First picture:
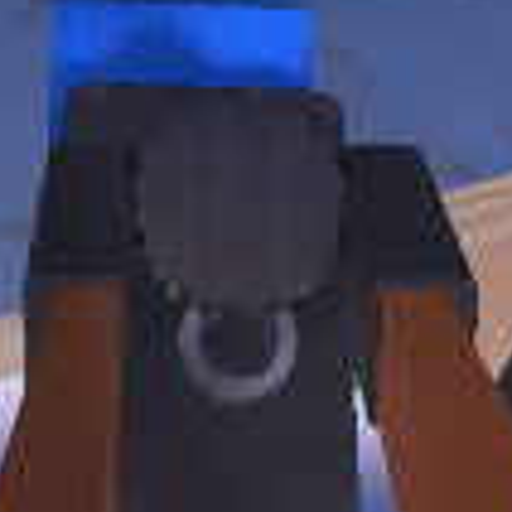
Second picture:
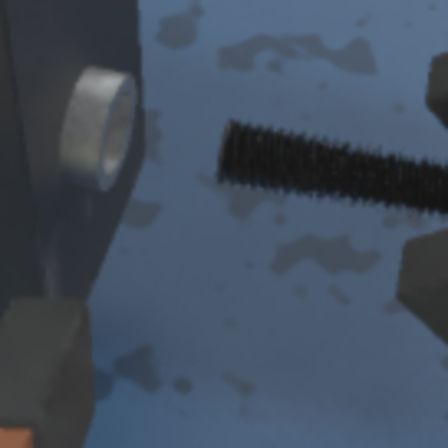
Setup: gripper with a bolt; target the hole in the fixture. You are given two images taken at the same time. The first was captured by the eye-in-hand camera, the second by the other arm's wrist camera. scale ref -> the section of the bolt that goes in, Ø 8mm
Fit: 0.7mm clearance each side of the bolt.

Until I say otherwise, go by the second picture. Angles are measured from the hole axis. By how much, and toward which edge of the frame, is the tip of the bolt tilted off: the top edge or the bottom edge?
3° toward the bottom edge
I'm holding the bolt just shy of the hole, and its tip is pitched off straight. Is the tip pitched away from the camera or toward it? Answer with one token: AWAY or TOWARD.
TOWARD
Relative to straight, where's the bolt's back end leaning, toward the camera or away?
It's leaning away from the camera.
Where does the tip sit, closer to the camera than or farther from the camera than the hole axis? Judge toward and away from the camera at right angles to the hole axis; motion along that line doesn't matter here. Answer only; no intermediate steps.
Farther
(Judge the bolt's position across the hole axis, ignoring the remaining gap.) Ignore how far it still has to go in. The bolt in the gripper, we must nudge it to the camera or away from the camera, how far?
To the camera, 5.3 mm.
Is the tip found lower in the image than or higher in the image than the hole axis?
Higher
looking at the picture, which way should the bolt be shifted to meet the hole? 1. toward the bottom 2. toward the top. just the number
1
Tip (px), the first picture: x=217, y=283
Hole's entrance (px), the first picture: x=239, y=337
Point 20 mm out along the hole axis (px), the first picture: x=264, y=303
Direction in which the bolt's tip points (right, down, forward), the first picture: [0.01, 0.42, 0.91]
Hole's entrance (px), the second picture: x=117, y=133
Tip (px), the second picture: x=223, y=150
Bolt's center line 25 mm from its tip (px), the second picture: x=438, y=189
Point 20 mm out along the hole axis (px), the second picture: x=288, y=173
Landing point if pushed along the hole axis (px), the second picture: x=129, y=128
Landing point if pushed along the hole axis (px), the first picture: x=206, y=303
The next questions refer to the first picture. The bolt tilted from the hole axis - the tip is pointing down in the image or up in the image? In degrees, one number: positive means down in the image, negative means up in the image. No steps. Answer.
0
